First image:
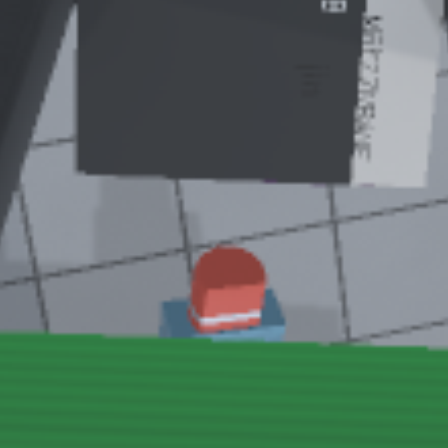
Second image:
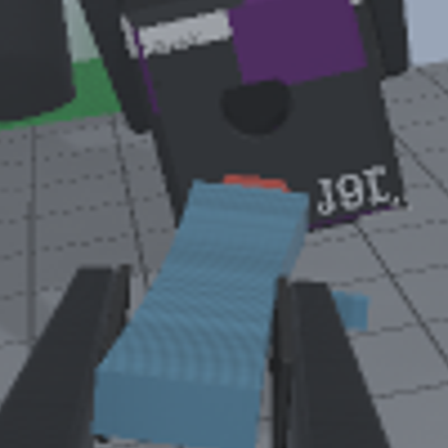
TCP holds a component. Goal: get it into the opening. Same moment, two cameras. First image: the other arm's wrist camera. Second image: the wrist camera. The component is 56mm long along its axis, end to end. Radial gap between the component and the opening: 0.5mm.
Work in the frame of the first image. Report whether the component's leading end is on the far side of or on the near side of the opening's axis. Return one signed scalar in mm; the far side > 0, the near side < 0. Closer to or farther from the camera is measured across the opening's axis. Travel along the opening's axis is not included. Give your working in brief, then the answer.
The first image: tip at [231, 271], opening at [247, 80]
The second image: tip at [254, 195], opening at [256, 105]
Let g be the gap along the axis, d the offset away from the first image's camera, and s the offset to the right in the first image
s ≈ -0.7 mm
In the first image it looks 20.8 mm out along the axis: 0.78 g - 0.63 d = 20.8
In the second image it looks 11.0 mm out along the axis: 0.33 g + 0.92 d - 0.2 s = 11.0
Solving: g = 28.1 mm, d = 1.7 mm
=> 1.7
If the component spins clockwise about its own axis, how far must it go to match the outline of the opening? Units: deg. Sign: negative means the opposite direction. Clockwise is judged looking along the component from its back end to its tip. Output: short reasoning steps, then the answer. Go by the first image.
Across its tip, its midline runs from [197, 275] to [263, 267]
Matched to the opening, that would run from [196, 267] to [265, 275]
So it's rolled about 18° clockwise
=> -18
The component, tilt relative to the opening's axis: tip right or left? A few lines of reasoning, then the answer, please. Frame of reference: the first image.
Tip at [231, 271]
10 mm back along its center line: [218, 344]
If it were straight, that would be at [227, 338]
The difference has a component of 8.4 px left
At about 8.4 px/mm, that's 8.4 / 8.4 = 1.0 mm
Its back end leans asin(1.0 / 10) = 6° that way, so its tip points right
=> right
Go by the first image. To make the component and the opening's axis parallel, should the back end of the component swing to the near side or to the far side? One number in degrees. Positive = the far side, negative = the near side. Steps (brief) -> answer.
Tip at [231, 271]
10 mm back along its center line: [218, 344]
If it were straight, that would be at [227, 338]
The difference has a component of 7.2 px to the near side
At about 7.38 px/mm, that's 7.2 / 7.38 = 1.0 mm
Its back end leans asin(1.0 / 10) = 6° that way, so its tip points to the far side
=> 6
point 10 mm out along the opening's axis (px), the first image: [243, 155]
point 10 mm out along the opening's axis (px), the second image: [256, 129]
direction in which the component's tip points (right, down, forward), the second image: [0.11, -0.12, 0.99]
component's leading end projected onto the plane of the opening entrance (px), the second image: [254, 117]
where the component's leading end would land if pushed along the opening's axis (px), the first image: [241, 69]
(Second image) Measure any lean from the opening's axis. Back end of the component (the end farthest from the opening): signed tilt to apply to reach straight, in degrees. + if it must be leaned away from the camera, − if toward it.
4°
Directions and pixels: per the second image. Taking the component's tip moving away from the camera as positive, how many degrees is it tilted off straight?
4°
